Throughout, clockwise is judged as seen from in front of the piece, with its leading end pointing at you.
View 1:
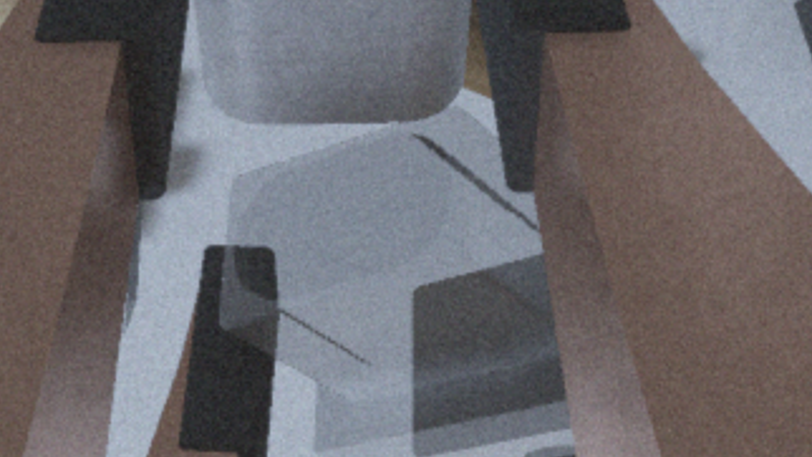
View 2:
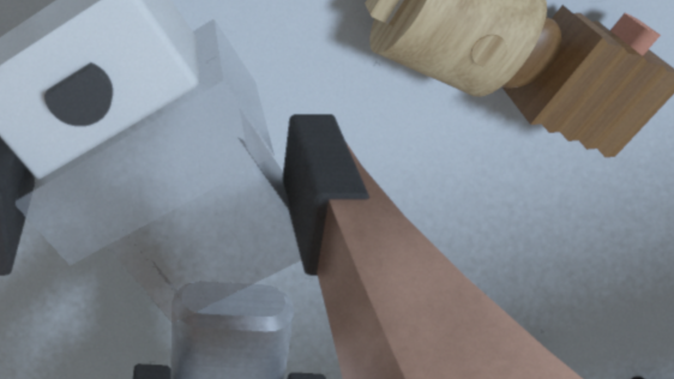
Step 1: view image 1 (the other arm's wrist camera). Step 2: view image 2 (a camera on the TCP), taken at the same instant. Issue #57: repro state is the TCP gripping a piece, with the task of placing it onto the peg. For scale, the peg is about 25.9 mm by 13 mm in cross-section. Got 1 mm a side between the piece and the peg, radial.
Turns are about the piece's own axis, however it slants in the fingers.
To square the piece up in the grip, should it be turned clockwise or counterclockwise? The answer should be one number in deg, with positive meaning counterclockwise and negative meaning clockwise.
-2

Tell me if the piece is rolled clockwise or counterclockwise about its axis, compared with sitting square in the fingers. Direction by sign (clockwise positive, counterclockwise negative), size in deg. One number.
-2
